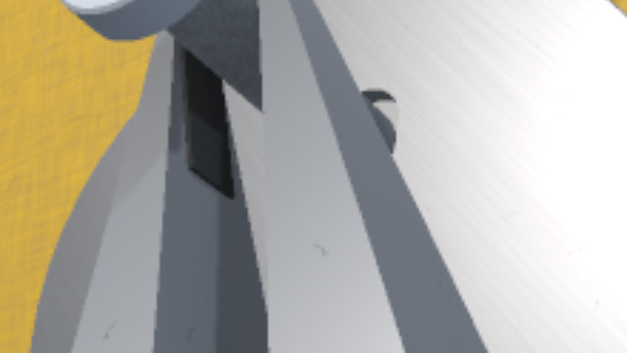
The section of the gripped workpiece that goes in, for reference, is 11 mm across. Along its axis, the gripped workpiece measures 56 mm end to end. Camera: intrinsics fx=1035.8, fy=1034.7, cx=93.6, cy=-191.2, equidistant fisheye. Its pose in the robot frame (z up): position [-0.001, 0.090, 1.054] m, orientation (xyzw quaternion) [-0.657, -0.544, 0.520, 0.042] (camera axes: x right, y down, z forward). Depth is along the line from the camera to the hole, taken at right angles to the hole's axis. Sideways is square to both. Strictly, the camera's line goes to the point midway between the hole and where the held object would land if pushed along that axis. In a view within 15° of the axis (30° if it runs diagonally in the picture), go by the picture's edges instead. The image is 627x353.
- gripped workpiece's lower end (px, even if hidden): [366, 151]
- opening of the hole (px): [364, 123]
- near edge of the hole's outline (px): [386, 142]
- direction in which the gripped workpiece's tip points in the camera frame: [0.64, 0.64, 0.44]
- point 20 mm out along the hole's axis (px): [303, 67]
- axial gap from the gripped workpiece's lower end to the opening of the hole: 15.5 mm
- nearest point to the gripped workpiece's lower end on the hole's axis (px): [317, 80]
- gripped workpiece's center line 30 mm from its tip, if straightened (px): [253, 53]
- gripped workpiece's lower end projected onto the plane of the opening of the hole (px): [413, 191]

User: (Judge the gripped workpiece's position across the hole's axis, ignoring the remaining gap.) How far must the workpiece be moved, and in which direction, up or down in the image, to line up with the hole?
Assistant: 3.0 mm up

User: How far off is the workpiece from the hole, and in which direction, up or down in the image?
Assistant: 3.0 mm down

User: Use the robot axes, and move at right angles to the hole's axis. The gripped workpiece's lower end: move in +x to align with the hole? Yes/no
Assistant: no

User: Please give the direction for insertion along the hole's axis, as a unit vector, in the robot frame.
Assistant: [0.00, 0.00, -1.00]

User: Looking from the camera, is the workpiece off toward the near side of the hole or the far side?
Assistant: Near side

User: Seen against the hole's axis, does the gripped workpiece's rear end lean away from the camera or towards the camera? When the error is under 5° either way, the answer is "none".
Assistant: none

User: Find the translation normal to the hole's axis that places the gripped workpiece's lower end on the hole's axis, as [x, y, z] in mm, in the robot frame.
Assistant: [-15.2, -8.3, 0.0]

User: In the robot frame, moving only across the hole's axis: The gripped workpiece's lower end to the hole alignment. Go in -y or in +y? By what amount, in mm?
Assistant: -y, 8.3 mm
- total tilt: 1.3°
